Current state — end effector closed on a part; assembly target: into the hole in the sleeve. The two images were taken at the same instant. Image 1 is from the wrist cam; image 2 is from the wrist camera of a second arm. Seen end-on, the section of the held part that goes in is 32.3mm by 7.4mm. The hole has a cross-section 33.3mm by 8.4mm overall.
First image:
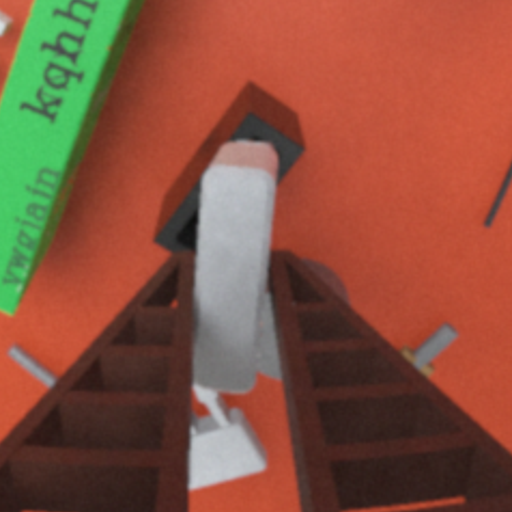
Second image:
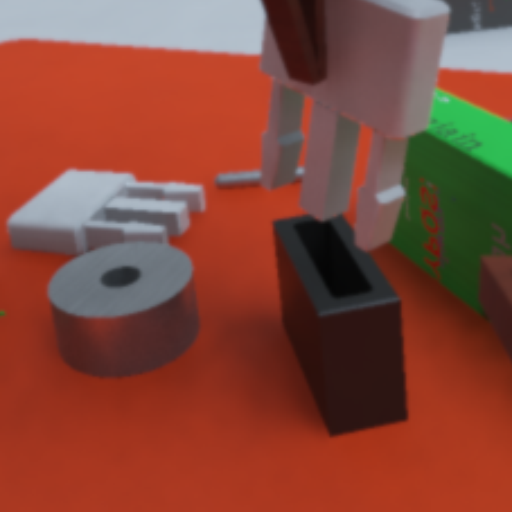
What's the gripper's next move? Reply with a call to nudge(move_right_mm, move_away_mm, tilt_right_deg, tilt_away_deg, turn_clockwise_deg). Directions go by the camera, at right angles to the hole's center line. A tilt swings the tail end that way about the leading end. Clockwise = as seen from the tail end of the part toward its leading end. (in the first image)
nudge(-5.1, 3.7, 4, 12, 31)
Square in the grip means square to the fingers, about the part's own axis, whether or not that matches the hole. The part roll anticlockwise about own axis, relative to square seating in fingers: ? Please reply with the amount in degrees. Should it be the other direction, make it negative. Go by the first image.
-5.3
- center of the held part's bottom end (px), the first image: x=249, y=209
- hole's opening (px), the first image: x=226, y=198
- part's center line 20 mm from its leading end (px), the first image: x=242, y=235
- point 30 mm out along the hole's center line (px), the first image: x=223, y=263
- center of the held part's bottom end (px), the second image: x=323, y=210
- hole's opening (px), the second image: x=330, y=255
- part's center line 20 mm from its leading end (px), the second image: x=336, y=119
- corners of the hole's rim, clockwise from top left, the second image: x=291, y=223, x=328, y=217, x=375, y=291, x=332, y=299
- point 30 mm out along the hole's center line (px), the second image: x=318, y=119
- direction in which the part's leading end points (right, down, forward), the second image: [-0.09, 0.92, 0.38]
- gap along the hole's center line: 13.3 mm
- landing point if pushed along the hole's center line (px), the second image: x=328, y=270
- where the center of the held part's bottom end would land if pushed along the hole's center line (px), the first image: x=248, y=184
